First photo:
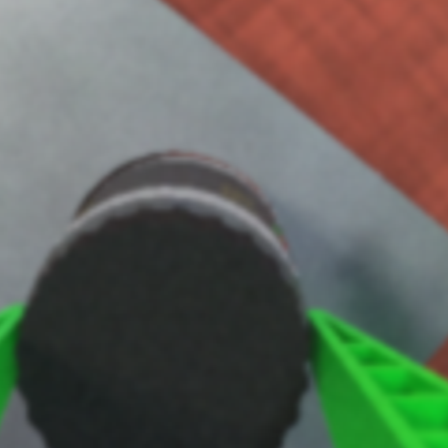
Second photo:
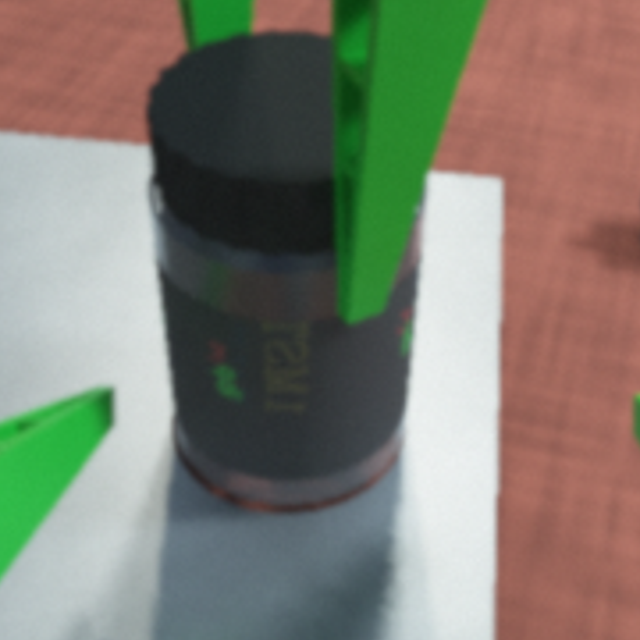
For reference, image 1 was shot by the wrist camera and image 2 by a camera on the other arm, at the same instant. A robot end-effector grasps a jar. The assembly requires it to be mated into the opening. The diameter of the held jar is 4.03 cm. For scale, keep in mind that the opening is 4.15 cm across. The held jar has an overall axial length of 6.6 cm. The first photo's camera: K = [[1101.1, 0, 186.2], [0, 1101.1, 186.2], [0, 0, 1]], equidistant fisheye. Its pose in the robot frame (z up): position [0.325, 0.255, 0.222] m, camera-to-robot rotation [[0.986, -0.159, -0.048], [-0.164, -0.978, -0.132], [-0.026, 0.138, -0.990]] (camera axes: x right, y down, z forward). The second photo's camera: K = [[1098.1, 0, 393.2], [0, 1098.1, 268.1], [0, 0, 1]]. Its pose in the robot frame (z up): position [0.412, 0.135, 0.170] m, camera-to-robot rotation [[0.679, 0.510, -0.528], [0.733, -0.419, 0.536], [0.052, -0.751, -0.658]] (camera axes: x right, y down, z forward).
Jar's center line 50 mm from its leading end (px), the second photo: [289, 190]
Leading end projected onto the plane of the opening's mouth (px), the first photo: [178, 262]
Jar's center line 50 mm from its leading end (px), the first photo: [166, 335]
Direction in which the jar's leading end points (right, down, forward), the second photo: [-0.05, 0.75, 0.66]
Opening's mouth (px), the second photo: [290, 416]
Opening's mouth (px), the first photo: [175, 262]
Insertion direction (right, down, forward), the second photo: [-0.05, 0.75, 0.66]
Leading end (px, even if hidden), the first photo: [178, 262]
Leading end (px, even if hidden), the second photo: [292, 417]
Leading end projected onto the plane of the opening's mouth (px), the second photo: [292, 418]
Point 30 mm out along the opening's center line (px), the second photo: [288, 290]
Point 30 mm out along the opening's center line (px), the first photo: [168, 301]
